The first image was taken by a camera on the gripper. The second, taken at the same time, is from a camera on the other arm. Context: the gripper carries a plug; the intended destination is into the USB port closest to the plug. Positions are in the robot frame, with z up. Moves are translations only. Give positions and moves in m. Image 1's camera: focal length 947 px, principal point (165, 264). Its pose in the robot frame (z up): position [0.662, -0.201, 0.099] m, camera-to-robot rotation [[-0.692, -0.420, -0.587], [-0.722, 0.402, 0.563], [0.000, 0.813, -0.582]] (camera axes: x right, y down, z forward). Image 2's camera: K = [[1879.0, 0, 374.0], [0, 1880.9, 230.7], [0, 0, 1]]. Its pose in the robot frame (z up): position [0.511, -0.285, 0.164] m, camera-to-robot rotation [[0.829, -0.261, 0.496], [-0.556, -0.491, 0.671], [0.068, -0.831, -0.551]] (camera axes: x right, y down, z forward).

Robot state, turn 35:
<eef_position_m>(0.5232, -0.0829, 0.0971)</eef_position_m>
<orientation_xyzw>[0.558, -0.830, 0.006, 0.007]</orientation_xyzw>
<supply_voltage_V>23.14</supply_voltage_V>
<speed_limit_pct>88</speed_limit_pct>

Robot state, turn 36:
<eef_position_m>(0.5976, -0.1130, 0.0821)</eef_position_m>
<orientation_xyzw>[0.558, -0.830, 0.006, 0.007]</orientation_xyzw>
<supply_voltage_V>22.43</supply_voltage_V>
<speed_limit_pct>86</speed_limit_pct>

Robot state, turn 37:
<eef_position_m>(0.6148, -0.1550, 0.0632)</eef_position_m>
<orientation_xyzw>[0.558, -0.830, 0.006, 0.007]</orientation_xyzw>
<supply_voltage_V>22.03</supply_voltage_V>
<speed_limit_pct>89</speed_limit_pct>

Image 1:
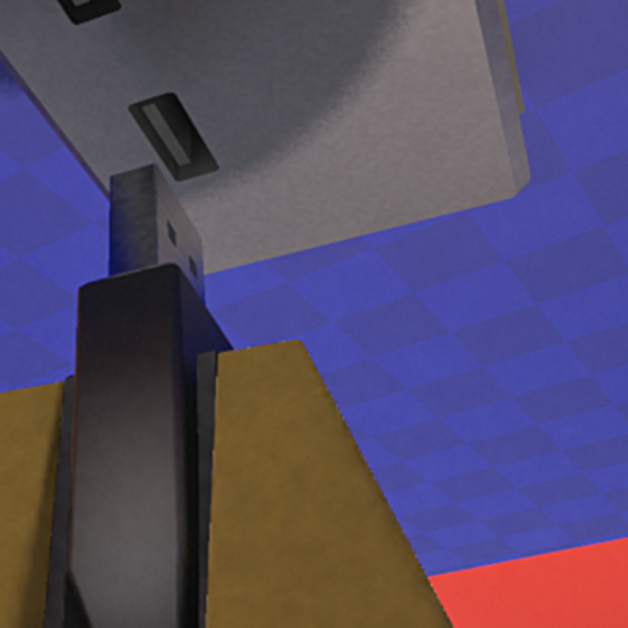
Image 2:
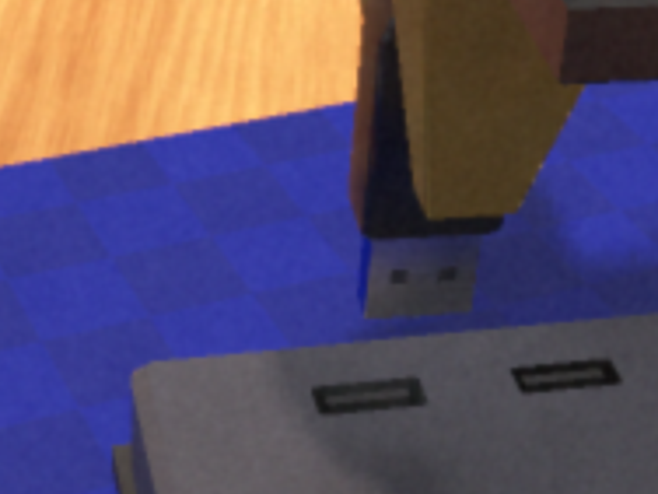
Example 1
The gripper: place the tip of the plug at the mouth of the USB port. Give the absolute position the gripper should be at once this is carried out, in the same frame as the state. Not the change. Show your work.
Now at (0.6148, -0.1550, 0.0632)
Move by (-0.0039, 0.0014, -0.0121)
x: 0.6148 - 0.0039 = 0.6109
y: -0.1550 + 0.0014 = -0.1536
z: 0.0632 - 0.0121 = 0.0511
Answer: (0.6109, -0.1536, 0.0511)
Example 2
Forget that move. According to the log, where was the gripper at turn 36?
(0.5976, -0.1130, 0.0821)
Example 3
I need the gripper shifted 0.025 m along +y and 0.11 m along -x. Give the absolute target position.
(0.5048, -0.1300, 0.0632)
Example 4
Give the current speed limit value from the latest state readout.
89%
